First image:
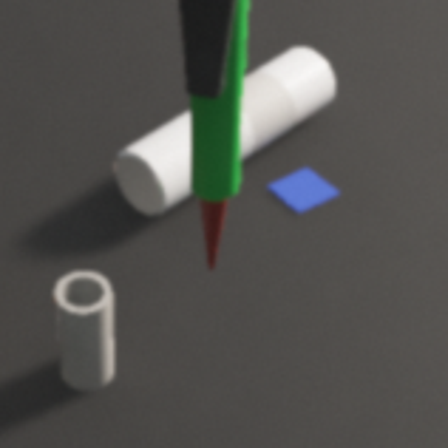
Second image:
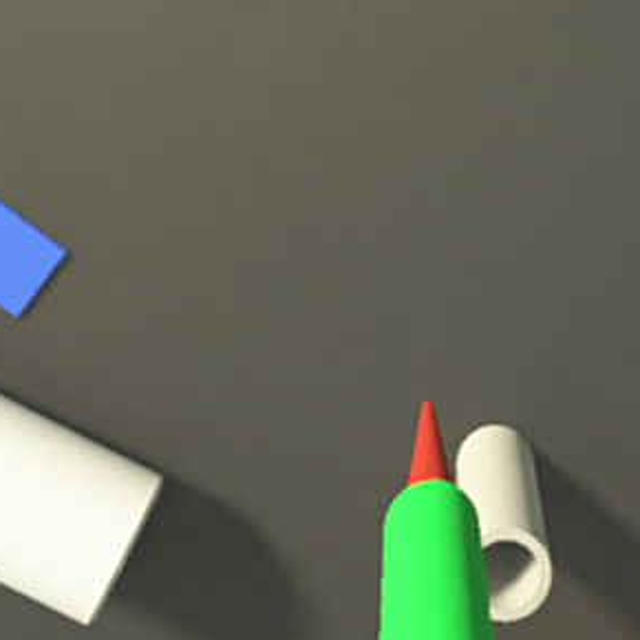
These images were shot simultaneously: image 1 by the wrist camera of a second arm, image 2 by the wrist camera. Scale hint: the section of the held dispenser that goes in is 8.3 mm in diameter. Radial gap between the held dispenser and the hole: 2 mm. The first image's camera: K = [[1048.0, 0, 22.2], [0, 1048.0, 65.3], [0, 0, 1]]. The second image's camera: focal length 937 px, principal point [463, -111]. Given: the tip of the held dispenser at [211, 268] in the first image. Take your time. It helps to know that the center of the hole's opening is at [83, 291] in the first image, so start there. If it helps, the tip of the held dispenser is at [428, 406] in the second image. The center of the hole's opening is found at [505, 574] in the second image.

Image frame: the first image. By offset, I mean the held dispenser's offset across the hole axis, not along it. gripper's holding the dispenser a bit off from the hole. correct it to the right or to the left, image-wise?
to the left
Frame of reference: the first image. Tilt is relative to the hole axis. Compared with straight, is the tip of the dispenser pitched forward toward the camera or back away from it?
The tip is pitched back away from the camera.
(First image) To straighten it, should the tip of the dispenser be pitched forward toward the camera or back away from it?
The tip should be pitched forward toward the camera.
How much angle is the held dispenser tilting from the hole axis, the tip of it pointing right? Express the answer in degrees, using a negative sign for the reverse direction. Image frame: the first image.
1
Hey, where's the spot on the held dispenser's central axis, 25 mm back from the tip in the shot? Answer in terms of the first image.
[213, 203]
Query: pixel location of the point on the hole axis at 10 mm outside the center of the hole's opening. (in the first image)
[81, 266]
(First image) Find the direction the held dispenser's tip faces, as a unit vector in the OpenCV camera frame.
[0.08, 0.81, 0.58]
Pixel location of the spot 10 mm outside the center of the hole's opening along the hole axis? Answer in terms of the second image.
[509, 616]
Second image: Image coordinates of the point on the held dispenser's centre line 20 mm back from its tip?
[430, 476]
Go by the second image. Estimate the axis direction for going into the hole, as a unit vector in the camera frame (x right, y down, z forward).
[-0.02, 0.03, 1.00]
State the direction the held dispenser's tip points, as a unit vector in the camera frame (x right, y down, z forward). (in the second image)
[-0.06, 0.03, 1.00]
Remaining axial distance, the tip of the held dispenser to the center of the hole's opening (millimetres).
8.2 mm
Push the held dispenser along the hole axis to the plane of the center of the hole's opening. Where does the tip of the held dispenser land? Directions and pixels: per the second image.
[428, 381]
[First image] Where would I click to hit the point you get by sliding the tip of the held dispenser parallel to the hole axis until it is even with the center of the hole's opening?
[210, 289]
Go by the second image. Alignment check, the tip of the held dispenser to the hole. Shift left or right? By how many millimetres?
12.1 mm right
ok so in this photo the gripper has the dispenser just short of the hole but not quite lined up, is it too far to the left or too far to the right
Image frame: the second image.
too far to the left
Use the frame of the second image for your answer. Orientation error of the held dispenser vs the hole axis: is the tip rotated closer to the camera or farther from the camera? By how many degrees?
0°
